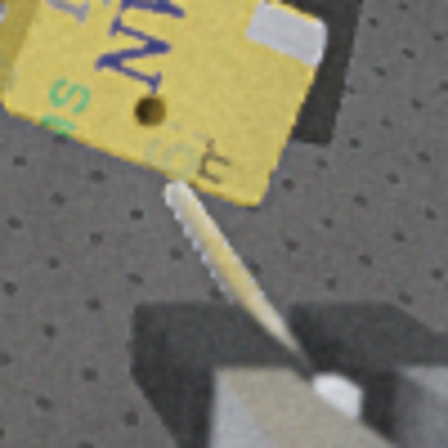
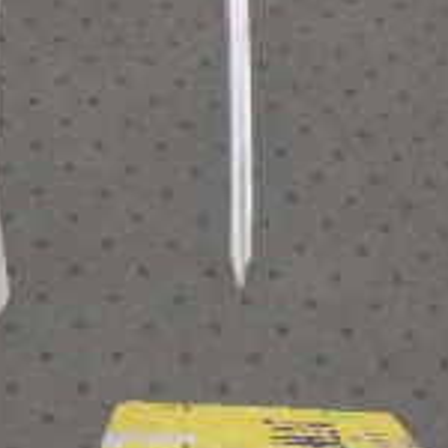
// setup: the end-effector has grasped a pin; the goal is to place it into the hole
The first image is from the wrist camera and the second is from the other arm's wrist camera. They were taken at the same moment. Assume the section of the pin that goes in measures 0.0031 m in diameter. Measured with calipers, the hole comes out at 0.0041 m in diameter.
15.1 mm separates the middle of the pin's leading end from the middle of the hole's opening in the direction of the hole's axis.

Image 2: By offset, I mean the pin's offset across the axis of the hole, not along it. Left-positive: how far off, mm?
2.6 mm
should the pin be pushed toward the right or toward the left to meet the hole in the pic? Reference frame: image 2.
toward the right
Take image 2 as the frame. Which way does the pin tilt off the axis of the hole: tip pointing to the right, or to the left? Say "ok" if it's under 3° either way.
ok
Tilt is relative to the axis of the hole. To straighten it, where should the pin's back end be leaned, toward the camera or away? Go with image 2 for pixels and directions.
It should be leaned toward the camera.
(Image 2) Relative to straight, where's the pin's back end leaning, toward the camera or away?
It's leaning away from the camera.
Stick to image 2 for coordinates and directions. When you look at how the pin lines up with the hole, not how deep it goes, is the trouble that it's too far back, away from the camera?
Yes
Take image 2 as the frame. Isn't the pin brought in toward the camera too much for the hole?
No
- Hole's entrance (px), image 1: [151, 113]
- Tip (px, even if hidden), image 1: [171, 185]
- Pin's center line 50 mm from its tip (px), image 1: [253, 309]
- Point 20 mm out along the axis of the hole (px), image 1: [180, 136]
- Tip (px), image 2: [240, 288]
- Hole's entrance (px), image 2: [257, 415]
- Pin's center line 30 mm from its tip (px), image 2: [239, 54]
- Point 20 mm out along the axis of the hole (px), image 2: [261, 252]
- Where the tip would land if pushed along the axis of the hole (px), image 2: [237, 405]
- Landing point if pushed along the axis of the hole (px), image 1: [150, 164]
